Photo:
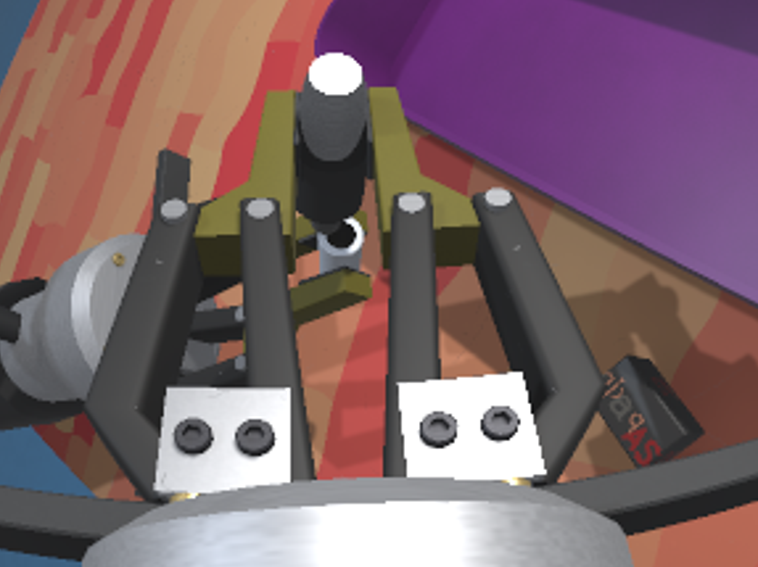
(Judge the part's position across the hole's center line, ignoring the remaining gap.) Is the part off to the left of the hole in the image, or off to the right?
It's off to the left.
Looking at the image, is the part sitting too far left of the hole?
Yes
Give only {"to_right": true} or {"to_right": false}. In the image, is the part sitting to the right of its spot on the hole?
{"to_right": false}
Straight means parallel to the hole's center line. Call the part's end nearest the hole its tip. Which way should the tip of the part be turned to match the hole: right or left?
Right
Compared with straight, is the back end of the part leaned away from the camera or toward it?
Away from the camera
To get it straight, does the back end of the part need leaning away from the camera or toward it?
Toward the camera
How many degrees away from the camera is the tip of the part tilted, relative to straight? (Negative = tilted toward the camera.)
-3°
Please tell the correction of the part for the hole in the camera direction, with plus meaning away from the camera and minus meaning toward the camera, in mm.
-3 mm
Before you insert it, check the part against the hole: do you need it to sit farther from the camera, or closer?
Closer
